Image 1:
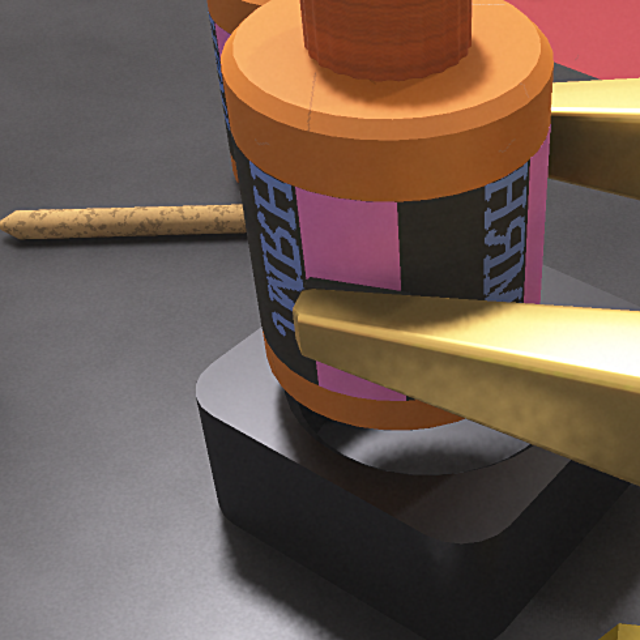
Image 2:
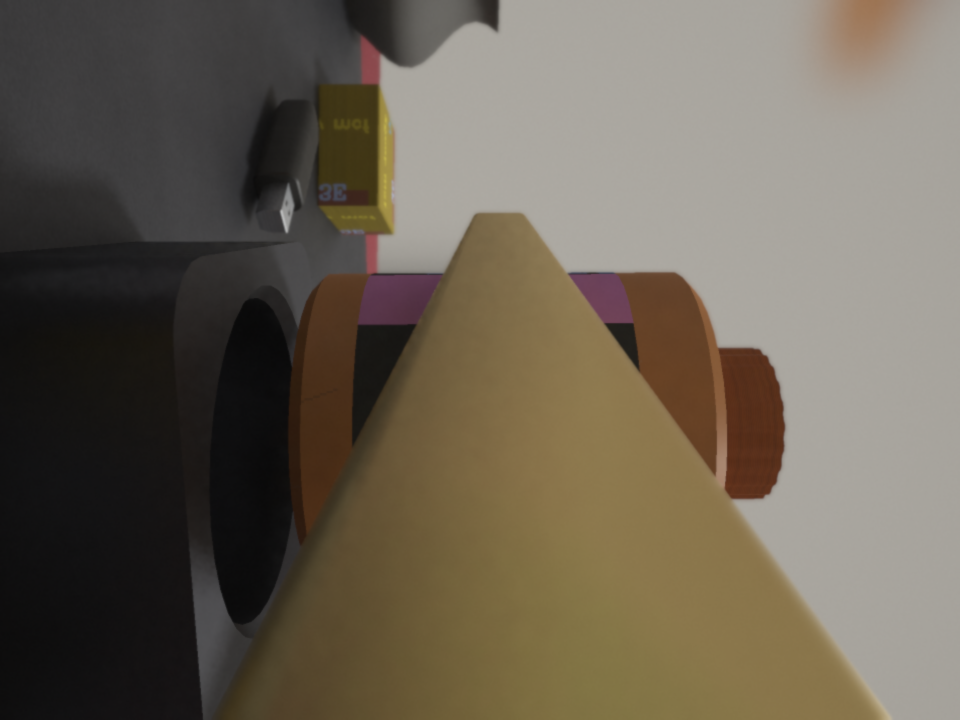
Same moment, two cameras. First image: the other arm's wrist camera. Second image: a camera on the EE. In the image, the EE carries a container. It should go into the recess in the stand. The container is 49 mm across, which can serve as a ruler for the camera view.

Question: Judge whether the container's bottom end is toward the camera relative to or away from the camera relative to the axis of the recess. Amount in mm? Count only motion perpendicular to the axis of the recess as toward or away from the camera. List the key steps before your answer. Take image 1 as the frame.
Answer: Image 1: leading end at (403, 345), recess at (430, 370)
Image 2: leading end at (323, 425), recess at (271, 456)
Let g be the gap along the axis, d the offset away from image 1's camera, and s the offset to the right in image 1
s ≈ -4.9 mm
In image 1 it looks 4.8 mm out along the axis: 0.75 g + 0.66 d + 0.01 s = 4.8
In image 2 it looks 7.9 mm out along the axis: 0.96 g + 0.22 d - 0.15 s = 7.9
Solving: g = 7.8 mm, d = -1.5 mm
=> 1.5 mm toward
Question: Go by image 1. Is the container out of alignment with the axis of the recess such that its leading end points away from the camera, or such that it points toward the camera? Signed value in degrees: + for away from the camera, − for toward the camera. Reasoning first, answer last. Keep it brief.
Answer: If it were straight, the container would be seen about 50° from end-on
It's seen about 50° from end-on
Its rear end leans 50 - 50 = 0°
=> 0
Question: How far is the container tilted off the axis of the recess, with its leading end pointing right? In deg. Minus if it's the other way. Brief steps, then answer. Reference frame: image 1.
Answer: Leading end at (403, 345)
50 mm back along its center line: (390, 91)
If it were straight, that would be at (393, 91)
The difference has a component of 2.8 px left
At about 6.61 px/mm, that's 2.8 / 6.61 = 0.4 mm
Its rear end leans asin(0.4 / 50) = 0° that way
=> 0
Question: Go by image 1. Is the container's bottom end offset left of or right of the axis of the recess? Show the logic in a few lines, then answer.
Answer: Leading end at (403, 345), recess at (430, 370)
Gap along the axis ≈ 7.9 mm
Pushed straight in, it lands at (404, 377)
Its miss has a component of 25.9 px left
Scale that way ≈ 5.33 px/mm
Offset = 25.9 / 5.33 = 4.9 mm
=> Left
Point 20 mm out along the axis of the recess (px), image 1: (428, 285)
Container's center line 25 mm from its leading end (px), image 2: (477, 424)
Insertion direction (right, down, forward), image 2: [-1.00, 0.00, 0.00]
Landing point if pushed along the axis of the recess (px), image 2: (274, 425)
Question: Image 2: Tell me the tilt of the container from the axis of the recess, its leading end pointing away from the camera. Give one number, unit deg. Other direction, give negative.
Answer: 0
